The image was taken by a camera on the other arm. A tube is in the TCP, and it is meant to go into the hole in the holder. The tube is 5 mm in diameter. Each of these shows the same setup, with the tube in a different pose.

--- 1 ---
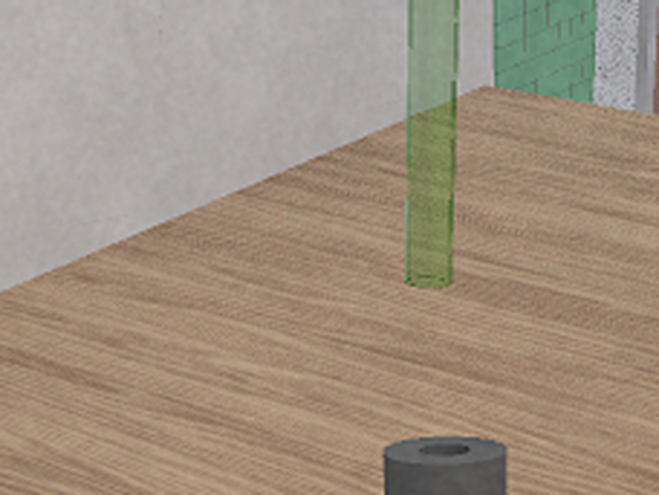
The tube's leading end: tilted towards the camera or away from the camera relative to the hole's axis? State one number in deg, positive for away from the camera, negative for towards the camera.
6
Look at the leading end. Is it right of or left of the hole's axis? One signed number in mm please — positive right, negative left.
-1
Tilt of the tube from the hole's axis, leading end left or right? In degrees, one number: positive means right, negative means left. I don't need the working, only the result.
-2

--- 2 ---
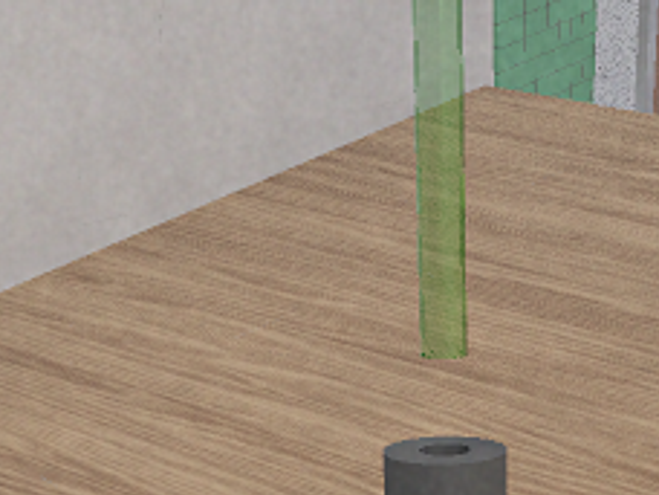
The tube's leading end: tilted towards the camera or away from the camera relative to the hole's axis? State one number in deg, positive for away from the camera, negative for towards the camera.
0
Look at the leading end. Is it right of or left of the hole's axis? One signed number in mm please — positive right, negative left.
0
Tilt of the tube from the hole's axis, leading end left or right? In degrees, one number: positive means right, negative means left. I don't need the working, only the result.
0

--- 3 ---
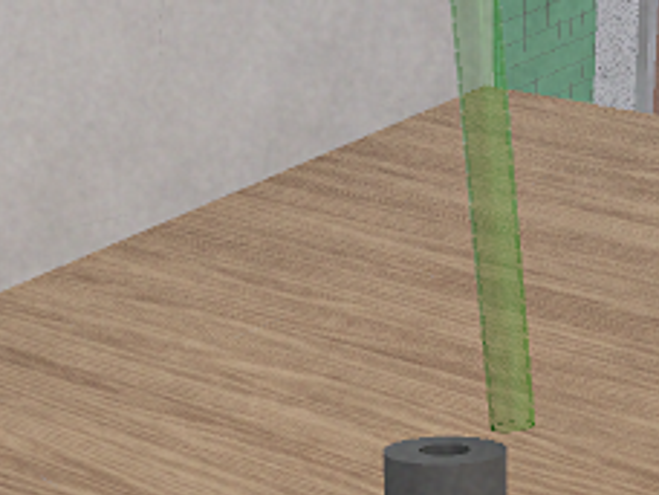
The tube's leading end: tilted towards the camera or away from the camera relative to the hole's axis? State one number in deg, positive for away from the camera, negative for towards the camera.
1
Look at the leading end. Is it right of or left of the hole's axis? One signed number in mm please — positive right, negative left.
7
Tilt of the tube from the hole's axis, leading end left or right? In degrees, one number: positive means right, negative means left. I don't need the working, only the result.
5

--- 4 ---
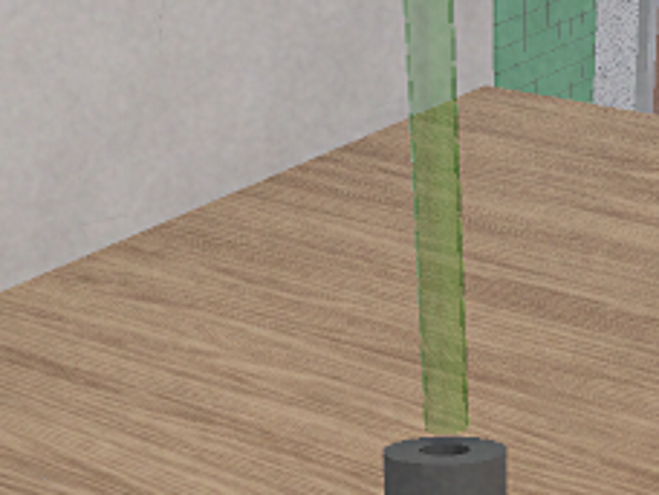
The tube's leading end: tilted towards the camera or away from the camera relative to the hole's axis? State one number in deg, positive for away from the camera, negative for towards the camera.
4
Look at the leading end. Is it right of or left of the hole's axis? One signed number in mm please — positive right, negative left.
0
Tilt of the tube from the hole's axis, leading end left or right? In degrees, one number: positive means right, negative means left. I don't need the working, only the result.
1

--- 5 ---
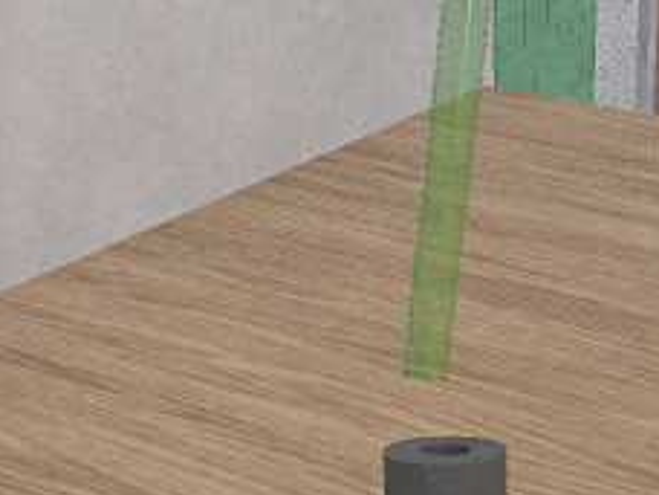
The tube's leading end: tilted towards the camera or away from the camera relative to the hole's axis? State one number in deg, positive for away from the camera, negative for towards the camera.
-3
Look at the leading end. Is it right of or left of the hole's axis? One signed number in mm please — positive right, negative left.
-2
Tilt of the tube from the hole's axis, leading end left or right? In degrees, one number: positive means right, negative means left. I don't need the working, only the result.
-8
